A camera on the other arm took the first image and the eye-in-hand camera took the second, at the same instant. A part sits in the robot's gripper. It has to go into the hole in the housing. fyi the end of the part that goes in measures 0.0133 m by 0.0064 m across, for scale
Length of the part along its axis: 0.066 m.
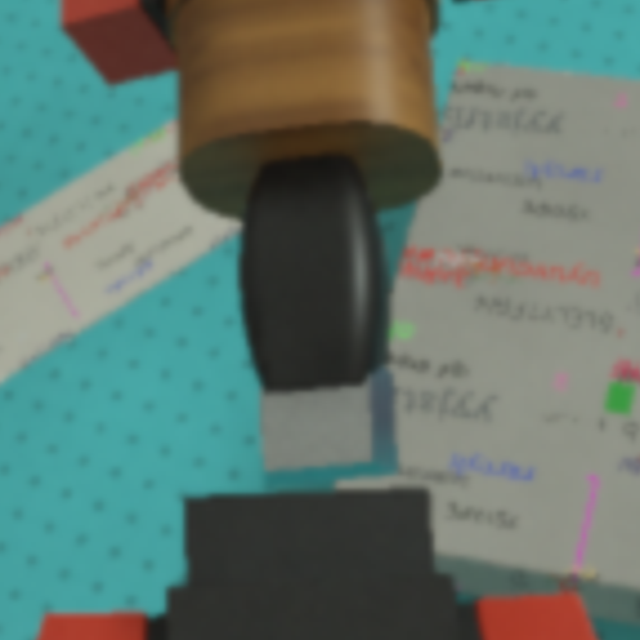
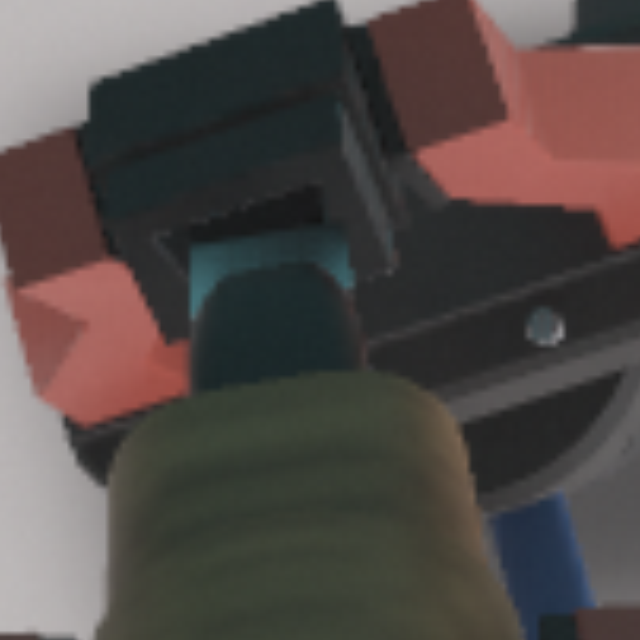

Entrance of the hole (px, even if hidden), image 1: (307, 508)
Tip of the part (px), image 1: (324, 473)
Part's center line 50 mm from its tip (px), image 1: (304, 18)
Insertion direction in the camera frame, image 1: [0.03, 0.92, -0.40]
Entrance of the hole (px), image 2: (252, 247)
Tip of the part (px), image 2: (272, 262)
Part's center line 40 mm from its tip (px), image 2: (299, 581)
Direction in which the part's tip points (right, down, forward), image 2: [-0.05, -0.50, 0.86]
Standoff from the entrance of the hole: 3.3 mm
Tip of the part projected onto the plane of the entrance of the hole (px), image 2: (270, 241)
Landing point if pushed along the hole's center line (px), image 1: (325, 507)
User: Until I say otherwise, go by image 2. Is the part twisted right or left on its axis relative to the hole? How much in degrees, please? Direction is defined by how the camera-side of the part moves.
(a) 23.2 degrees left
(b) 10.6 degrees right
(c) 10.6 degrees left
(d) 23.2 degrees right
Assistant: b
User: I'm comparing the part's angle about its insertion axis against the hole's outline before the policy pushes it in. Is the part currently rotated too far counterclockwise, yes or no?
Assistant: No.
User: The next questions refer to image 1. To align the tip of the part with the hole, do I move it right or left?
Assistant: Left
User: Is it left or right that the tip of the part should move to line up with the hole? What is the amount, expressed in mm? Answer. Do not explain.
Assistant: Left, 1.7 mm
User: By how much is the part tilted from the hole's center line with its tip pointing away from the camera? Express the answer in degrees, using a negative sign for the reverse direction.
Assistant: 0.7
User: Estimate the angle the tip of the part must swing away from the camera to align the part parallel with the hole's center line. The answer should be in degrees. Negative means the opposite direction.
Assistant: -0.7
